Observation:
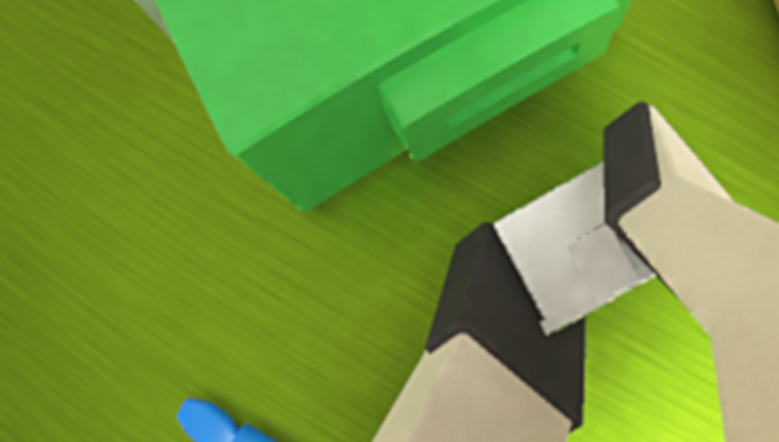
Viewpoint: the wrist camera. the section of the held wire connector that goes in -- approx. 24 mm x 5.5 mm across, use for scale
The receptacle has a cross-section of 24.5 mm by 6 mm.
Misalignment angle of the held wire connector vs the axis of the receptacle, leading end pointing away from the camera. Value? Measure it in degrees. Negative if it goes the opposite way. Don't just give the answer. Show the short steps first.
If it were straight, the held wire connector would be seen about 82° from end-on
It's seen about 78° from end-on
Its rear end leans 82 - 78 = 4° towards the camera, so its leading end points away from the camera
So: +4

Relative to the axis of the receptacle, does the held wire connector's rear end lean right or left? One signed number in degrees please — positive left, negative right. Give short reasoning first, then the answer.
Leading end at (562, 189)
10 mm back along its center line: (592, 243)
If it were straight, that would be at (596, 241)
The difference has a component of 4.2 px left
At about 6.36 px/mm, that's 4.2 / 6.36 = 0.7 mm
Its rear end leans asin(0.7 / 10) = 4° that way, so its leading end points right
So: +4

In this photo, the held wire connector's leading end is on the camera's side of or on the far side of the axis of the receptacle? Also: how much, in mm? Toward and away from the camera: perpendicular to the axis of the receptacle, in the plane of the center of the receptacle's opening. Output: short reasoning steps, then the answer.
Leading end at (562, 189), receptacle at (513, 85)
Gap along the axis ≈ 17.7 mm
Pushed straight in, it lands at (503, 99)
Its miss has a component of 5.6 px away from the camera
Scale that way ≈ 1.72 px/mm
Offset = 5.6 / 1.72 = 3.3 mm
So: 3.3 mm to the far side

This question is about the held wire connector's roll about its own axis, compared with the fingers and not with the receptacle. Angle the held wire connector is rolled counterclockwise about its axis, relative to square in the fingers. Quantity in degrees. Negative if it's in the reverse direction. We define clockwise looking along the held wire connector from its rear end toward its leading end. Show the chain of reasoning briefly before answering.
Across its leading end, its midline runs from (496, 226) to (628, 152)
Square in the fingers, that would run from (505, 227) to (623, 148)
So it's rolled about 20° clockwise
So: -20

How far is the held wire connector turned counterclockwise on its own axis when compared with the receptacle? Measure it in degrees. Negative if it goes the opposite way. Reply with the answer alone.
+12

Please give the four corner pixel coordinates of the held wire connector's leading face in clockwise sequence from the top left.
(493, 223), (627, 148), (628, 155), (500, 228)

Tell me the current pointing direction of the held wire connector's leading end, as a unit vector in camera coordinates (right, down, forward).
[-0.48, -0.87, 0.13]

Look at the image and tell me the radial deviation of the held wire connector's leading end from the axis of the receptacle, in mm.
4.1
